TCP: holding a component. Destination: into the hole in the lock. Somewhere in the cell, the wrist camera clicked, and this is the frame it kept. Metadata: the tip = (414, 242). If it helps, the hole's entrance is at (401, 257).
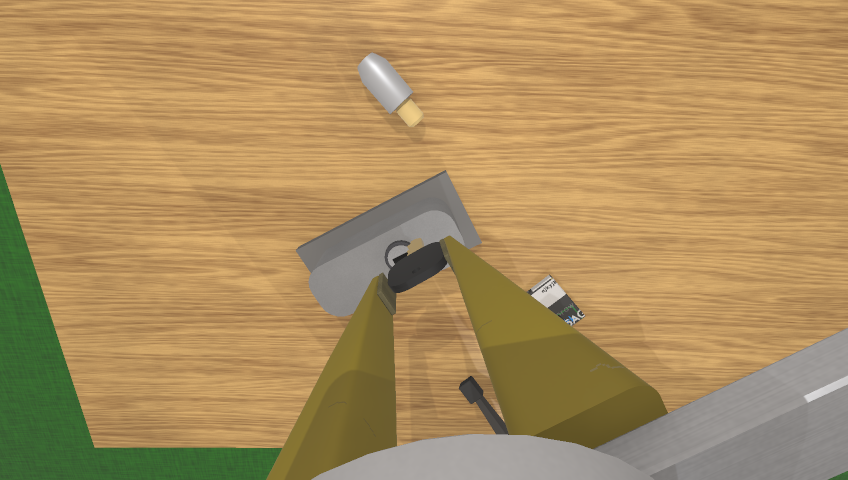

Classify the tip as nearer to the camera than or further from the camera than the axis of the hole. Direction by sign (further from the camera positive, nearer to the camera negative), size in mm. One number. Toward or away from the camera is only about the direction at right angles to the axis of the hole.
-14.2
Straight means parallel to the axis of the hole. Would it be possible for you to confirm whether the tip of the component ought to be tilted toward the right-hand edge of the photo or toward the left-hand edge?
It ought to be tilted toward the right-hand edge.
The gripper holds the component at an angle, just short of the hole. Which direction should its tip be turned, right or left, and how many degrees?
Right, 2 degrees
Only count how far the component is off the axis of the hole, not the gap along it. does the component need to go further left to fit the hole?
yes
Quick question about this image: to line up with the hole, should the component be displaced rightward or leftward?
It should be displaced leftward.
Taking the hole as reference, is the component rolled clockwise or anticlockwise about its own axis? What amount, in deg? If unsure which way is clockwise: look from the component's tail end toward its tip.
2° anticlockwise
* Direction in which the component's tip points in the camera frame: [-0.06, -0.31, 0.95]
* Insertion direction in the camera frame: [-0.02, -0.33, 0.94]
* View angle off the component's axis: 19°
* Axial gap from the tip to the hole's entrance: 13.1 mm
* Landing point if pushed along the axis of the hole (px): (414, 234)
